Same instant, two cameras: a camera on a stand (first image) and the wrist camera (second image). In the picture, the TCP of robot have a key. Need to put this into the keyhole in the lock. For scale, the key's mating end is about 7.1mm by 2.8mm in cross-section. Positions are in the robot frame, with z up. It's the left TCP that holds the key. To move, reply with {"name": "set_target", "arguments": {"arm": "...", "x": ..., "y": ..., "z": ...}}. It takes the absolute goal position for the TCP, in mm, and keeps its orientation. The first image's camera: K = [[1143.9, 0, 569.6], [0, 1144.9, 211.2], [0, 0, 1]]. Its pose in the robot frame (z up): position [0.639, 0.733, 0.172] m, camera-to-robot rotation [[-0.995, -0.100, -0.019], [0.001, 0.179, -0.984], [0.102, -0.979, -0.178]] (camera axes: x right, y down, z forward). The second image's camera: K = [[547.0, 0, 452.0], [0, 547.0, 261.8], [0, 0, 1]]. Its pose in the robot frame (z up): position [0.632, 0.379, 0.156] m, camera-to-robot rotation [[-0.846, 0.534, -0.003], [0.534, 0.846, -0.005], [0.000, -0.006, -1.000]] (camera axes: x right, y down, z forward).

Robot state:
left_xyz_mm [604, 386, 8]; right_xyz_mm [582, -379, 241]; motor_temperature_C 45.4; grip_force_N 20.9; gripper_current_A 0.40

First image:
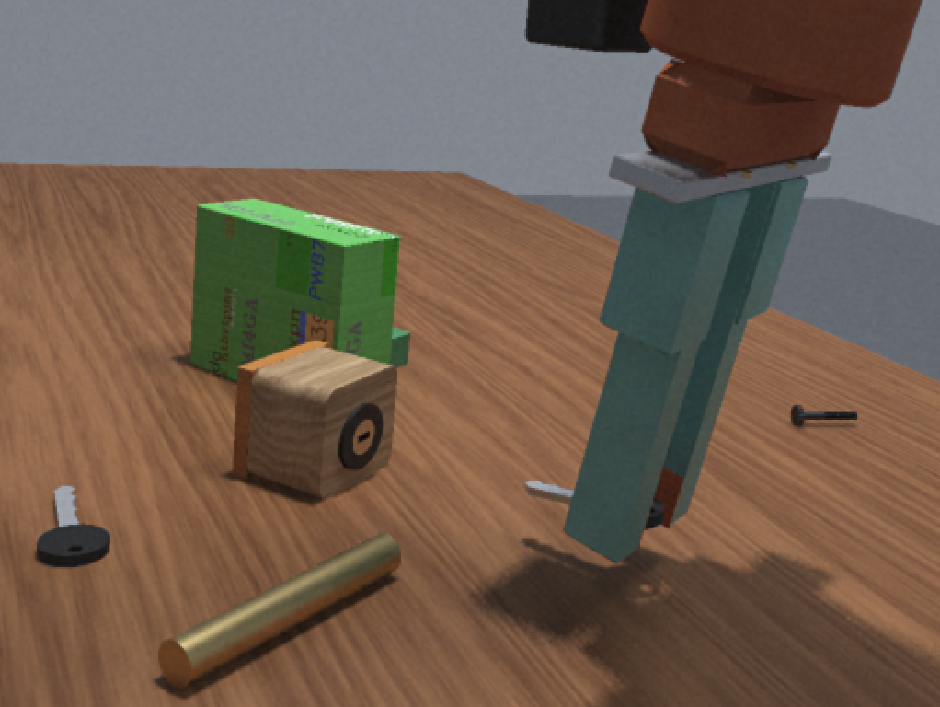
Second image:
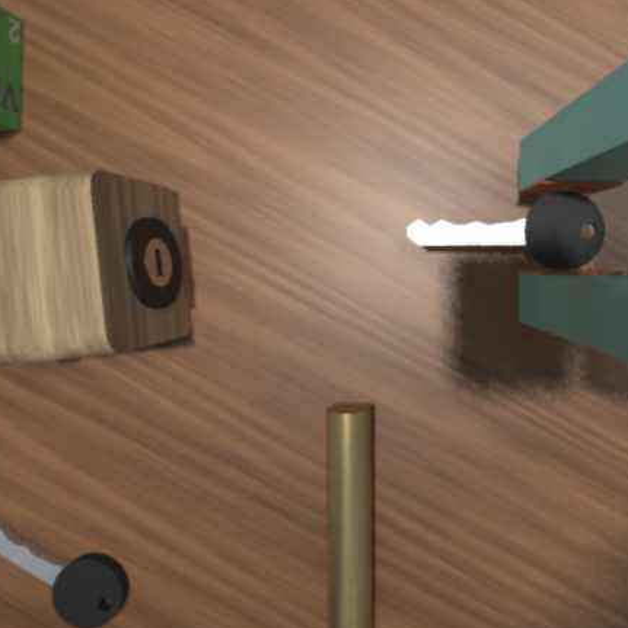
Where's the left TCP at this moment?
[604, 386, 8]
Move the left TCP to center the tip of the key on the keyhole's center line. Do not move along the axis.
{"name": "set_target", "arguments": {"arm": "left", "x": 604, "y": 387, "z": 8}}
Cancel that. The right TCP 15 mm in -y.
{"name": "set_target", "arguments": {"arm": "right", "x": 582, "y": -394, "z": 241}}
